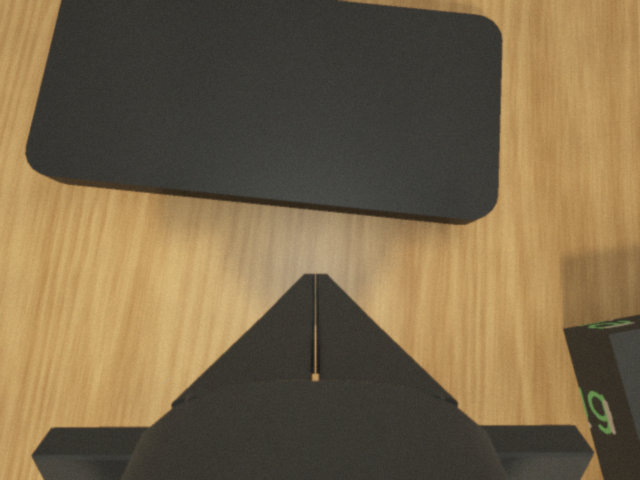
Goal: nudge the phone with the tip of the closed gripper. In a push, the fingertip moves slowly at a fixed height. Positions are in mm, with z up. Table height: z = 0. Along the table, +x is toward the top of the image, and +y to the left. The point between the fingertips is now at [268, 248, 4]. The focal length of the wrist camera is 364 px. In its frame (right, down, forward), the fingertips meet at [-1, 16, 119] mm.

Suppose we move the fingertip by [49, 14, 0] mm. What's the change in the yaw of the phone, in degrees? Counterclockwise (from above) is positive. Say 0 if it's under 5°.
0

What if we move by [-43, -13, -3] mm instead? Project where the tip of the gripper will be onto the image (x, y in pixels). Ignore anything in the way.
[355, 426]

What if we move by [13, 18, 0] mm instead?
[261, 249]
